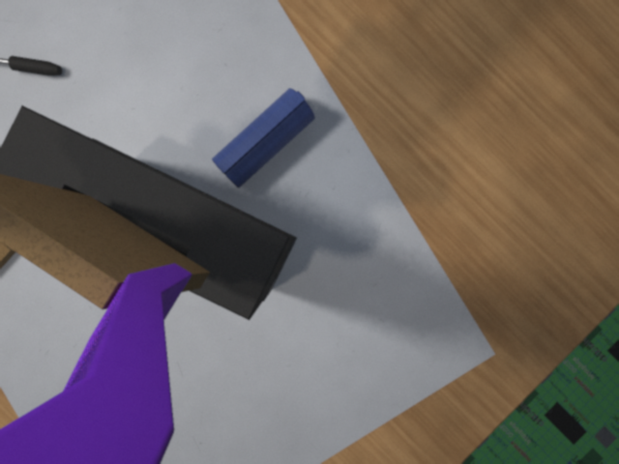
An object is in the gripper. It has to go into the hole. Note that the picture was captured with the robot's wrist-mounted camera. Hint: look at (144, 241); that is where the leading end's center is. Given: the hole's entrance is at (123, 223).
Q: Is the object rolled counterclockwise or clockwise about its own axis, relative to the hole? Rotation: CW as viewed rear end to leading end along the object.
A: clockwise
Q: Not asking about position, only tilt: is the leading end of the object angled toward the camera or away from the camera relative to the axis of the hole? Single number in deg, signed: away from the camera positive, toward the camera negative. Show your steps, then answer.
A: If it were straight, the object would be seen about 21° from end-on
It's seen about 27° from end-on
Its rear end leans 27 - 21 = 6° away from the camera, so its leading end points toward the camera
Final answer: -6
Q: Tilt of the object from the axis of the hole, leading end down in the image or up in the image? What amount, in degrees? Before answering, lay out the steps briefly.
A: Leading end at (144, 241)
50 mm back along its center line: (45, 233)
If it were straight, that would be at (62, 241)
The difference has a component of 7.6 px up in the image
At about 4.14 px/mm, that's 7.6 / 4.14 = 1.8 mm
Its rear end leans asin(1.8 / 50) = 2° that way, so its leading end points down in the image
Final answer: 2 degrees down
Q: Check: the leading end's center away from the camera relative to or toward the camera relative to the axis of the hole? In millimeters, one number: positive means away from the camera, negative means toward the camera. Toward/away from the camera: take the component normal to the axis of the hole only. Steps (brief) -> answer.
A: Leading end at (144, 241), hole at (123, 223)
Gap along the axis ≈ 8.0 mm
Pushed straight in, it lands at (152, 241)
Its miss has a component of 29.9 px toward the camera
Scale that way ≈ 2.62 px/mm
Offset = 29.9 / 2.62 = 11.4 mm
Final answer: -11.4
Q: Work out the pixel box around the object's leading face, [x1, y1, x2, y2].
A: [80, 196, 210, 288]
